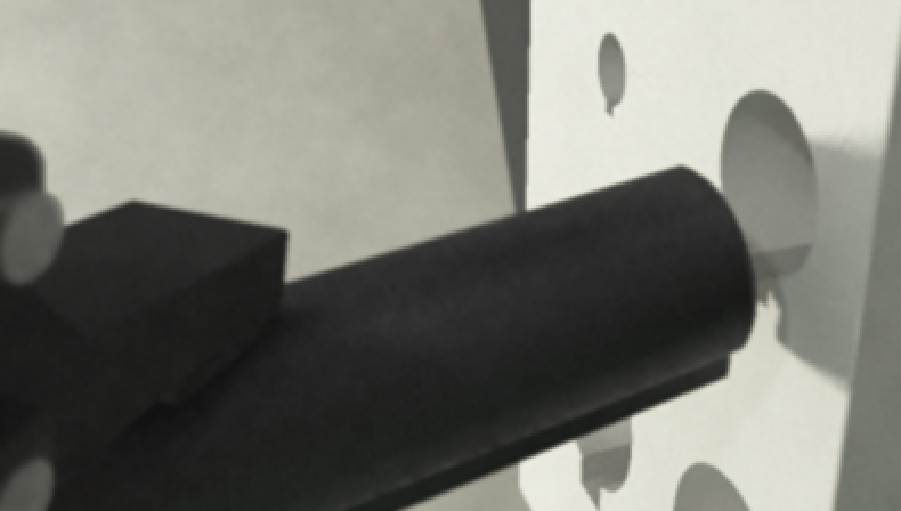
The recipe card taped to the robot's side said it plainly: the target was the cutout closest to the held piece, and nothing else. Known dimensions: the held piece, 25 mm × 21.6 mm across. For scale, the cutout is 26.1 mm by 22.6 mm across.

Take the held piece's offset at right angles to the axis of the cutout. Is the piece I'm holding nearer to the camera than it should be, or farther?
It's nearer than it should be.
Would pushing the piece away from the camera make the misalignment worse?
No
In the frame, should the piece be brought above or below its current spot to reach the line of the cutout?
Above
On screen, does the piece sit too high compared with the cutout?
No
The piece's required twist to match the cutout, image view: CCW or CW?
CW
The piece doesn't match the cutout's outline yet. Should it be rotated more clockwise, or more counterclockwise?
It should be rotated more clockwise.
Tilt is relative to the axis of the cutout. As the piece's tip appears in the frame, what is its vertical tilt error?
Tip tilted up
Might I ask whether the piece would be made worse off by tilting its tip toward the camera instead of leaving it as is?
Yes
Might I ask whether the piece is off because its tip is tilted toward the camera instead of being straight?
Yes
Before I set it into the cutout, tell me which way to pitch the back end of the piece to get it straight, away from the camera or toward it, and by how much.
Toward the camera by 4.5°
